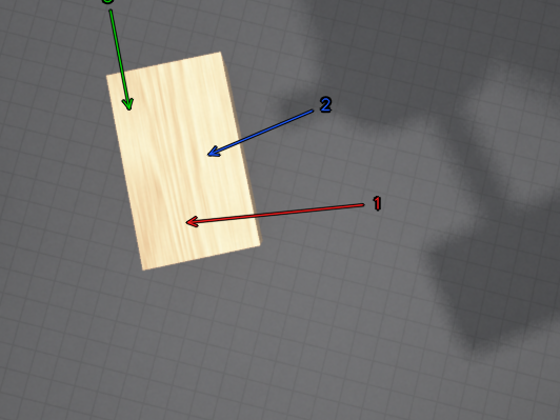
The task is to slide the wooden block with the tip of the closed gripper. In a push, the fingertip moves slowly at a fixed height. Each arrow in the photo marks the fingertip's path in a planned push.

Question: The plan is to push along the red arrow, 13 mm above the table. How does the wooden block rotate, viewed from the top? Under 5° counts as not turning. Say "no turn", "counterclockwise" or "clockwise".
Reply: clockwise
